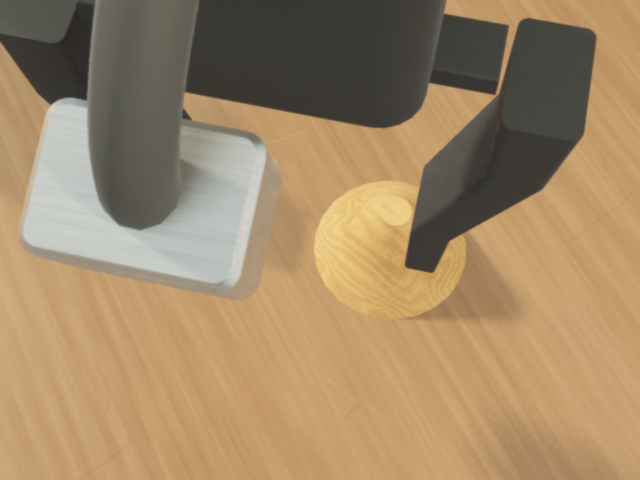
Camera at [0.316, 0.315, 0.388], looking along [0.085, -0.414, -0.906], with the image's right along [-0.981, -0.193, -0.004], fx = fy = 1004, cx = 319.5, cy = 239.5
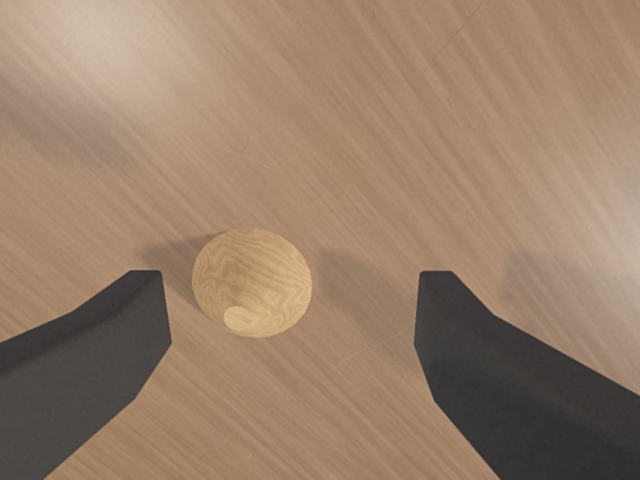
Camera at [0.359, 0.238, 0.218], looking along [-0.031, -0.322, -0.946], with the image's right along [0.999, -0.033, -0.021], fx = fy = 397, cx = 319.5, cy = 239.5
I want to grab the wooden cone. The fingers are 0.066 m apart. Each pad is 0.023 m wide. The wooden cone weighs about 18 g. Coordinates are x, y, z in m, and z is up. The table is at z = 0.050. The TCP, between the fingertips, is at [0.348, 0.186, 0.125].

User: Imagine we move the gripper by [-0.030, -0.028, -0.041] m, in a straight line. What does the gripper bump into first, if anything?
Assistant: Nothing

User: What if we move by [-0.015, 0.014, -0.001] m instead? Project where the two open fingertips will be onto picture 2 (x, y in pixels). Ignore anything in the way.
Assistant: [101, 260] and [357, 260]

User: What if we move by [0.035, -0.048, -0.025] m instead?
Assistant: [310, 392] and [494, 394]

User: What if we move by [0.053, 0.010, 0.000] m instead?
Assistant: [367, 269] and [631, 270]
